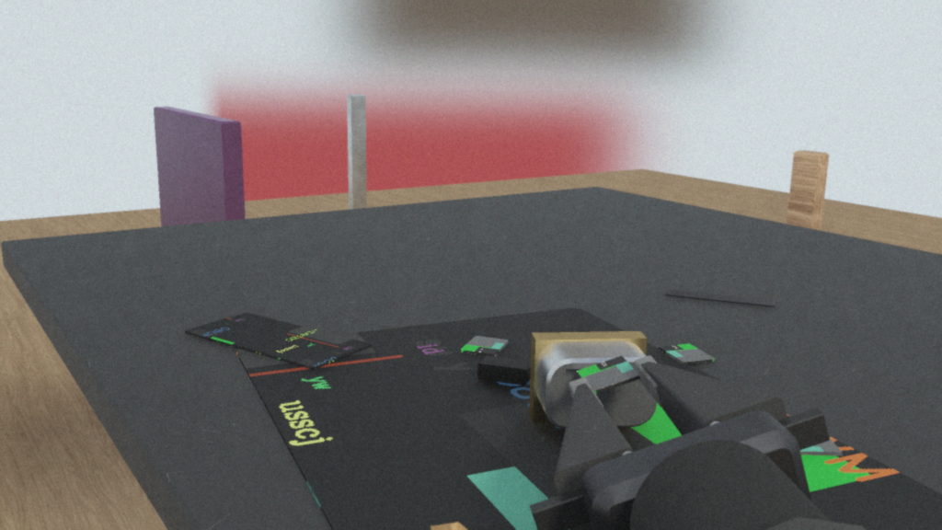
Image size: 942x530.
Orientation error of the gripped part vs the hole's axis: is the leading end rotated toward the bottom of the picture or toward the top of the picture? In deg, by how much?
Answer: down, 2.8°

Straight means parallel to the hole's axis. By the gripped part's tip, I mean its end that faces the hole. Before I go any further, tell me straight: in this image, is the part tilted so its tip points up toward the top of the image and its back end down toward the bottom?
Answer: No

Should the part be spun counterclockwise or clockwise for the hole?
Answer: Clockwise

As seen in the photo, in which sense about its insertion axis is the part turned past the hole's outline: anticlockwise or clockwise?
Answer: anticlockwise

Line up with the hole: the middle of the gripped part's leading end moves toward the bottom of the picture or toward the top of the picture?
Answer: down

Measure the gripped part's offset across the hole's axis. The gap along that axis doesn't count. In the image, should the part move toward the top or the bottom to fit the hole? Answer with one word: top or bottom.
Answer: bottom

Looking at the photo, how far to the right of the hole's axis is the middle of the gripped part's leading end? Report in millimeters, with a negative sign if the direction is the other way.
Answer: +4.6

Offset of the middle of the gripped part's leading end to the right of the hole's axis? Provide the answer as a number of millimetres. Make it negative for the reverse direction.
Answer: +4.6
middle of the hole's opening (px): x=590, y=372
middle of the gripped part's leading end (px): x=599, y=364
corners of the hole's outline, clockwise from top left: x=565, y=369, x=615, y=368, x=615, y=375, x=565, y=376
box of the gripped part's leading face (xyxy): [577, 355, 622, 374]
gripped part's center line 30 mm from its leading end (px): x=615, y=383
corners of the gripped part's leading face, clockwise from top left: x=577, y=370, x=621, y=355, x=622, y=359, x=578, y=374
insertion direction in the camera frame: [-0.09, -0.24, 0.97]
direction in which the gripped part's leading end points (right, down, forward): [-0.09, -0.19, 0.98]
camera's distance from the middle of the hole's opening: 45.8 cm
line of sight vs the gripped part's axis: 22.1°
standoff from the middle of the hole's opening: 0.3 mm
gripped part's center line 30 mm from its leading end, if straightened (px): x=615, y=386
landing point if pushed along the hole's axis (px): x=599, y=364
